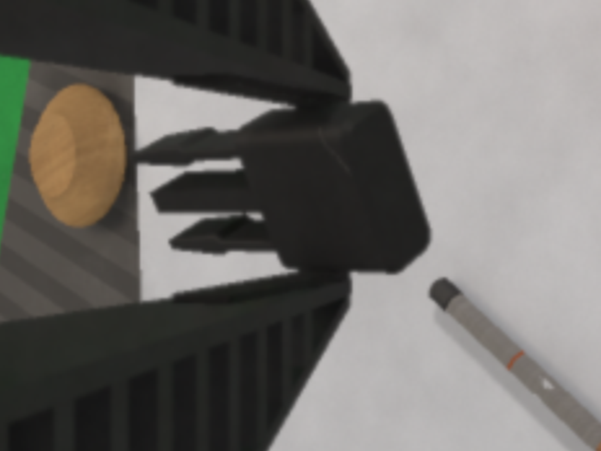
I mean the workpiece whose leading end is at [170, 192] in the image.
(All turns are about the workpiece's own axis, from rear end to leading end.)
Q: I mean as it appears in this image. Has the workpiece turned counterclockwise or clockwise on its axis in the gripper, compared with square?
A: Counterclockwise
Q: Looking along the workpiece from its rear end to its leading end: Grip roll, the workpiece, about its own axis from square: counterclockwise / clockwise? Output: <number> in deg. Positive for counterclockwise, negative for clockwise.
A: 26
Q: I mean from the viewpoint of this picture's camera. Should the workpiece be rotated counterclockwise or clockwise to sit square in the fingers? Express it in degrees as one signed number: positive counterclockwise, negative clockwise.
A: -26
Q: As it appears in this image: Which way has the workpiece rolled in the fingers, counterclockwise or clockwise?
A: Counterclockwise
